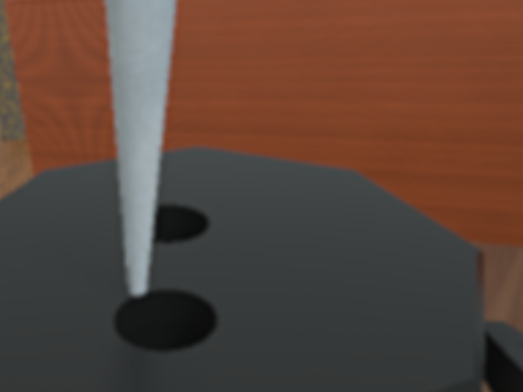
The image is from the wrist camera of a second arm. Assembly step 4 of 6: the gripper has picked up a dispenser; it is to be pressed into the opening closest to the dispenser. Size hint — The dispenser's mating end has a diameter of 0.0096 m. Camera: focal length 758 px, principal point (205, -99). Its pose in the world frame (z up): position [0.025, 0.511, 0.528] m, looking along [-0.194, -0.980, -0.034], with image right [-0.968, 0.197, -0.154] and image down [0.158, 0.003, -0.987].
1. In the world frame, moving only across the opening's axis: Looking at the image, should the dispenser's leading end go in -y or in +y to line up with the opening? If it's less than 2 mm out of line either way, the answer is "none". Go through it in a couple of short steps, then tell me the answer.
Move right ≈ 3.1 mm, along [-0.98, 0.13, -0.17]
Move away from the camera ≈ -3.8 mm, along [-0.14, -0.99, 0.02]
y: 3.1 × 0.13 + -3.8 × -0.99 = 4.2 mm
Final answer: +y
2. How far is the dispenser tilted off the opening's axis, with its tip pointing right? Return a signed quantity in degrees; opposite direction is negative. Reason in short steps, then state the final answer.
Tip at (137, 289)
30 mm back along its center line: (140, 20)
If it were straight, that would be at (140, 20)
The difference has a component of 0.5 px right
At about 9.23 px/mm, that's 0.5 / 9.23 = 0.1 mm
Its rear end leans asin(0.1 / 30) = 0° that way
Final answer: 0
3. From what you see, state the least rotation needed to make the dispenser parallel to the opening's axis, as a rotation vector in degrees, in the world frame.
[0, 0, 0]
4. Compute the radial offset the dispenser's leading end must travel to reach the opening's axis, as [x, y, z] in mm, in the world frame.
[-2.5, 4.2, -0.6]
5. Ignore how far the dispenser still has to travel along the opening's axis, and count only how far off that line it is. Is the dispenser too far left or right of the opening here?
left
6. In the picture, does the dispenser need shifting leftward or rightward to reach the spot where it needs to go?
It needs shifting rightward.
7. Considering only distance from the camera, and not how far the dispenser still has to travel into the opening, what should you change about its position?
Move it closer to the camera
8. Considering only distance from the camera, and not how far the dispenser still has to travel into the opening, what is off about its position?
It is too far from the camera
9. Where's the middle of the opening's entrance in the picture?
(165, 318)
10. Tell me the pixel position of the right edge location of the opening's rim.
(217, 317)
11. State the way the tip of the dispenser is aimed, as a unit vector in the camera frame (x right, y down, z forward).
[-0.02, 1.00, 0.05]
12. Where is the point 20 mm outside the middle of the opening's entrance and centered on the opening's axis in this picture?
(168, 132)
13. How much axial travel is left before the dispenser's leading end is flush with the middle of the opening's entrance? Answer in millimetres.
1.0 mm
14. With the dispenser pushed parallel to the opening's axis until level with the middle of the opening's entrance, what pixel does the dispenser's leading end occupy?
(137, 298)
